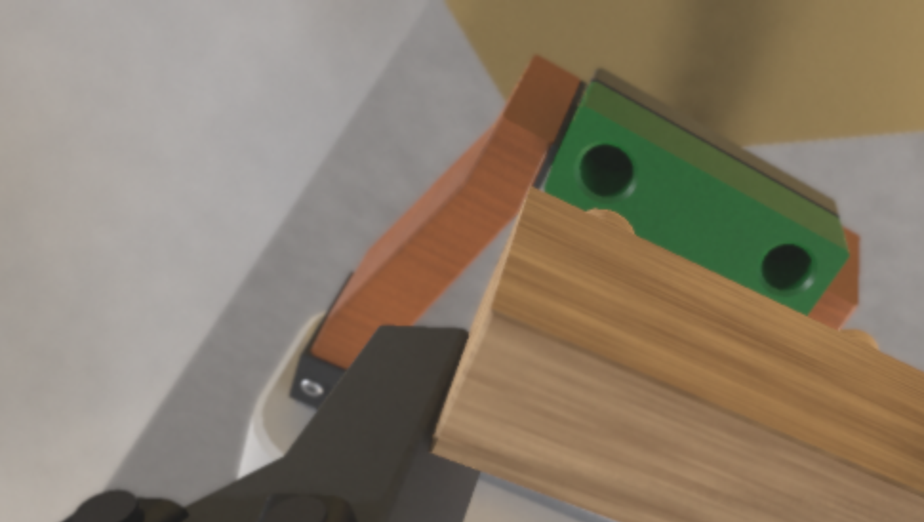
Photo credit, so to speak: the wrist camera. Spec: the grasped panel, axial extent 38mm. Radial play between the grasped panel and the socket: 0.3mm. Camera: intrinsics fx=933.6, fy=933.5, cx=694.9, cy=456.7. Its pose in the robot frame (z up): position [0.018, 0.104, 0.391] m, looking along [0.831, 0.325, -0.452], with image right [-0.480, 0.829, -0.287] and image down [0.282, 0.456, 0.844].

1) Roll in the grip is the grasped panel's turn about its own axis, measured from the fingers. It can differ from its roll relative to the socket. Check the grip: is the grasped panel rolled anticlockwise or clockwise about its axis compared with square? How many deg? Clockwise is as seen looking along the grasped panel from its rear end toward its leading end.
Clockwise, 27.6°

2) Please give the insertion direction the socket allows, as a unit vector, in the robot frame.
[0.48, 0.00, -0.88]

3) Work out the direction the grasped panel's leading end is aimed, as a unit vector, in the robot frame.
[0.47, -0.04, -0.88]

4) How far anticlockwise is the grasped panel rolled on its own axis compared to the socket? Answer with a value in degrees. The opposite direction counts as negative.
1.3

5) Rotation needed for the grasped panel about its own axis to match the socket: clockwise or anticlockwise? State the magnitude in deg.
Clockwise, 1.3°

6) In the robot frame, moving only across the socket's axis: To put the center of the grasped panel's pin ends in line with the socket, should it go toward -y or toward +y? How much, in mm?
+y, 1 mm

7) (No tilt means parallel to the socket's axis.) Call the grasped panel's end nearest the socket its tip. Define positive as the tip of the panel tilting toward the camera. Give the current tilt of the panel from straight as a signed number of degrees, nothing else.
1.8

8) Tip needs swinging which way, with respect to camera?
Away from the camera.

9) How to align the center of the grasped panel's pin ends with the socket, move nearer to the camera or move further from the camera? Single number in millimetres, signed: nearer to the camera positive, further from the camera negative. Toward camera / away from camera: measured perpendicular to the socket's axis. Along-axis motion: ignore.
-9

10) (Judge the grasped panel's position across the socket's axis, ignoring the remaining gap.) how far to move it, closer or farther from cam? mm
farther, 9 mm

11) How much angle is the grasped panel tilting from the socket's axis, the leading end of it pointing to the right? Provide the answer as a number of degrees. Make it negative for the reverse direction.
-1.5

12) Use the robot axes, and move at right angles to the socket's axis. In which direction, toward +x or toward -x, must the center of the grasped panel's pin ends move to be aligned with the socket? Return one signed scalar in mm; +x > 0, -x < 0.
9

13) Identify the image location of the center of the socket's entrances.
(699, 222)

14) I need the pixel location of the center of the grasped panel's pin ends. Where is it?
(729, 298)

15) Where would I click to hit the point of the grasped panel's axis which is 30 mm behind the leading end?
(738, 444)

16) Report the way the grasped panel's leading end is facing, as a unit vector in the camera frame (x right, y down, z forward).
[0.00, -0.63, 0.78]

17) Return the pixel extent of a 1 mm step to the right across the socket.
5.8

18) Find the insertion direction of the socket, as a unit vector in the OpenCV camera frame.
[0.02, -0.61, 0.79]

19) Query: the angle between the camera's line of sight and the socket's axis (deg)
23.3°

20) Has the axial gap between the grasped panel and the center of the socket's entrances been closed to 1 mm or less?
No

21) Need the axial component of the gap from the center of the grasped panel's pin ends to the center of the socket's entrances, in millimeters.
45 mm

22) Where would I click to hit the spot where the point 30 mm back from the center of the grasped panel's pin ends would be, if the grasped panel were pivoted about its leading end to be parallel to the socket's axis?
(731, 437)

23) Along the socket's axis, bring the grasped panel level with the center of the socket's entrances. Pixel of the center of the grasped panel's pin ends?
(727, 170)
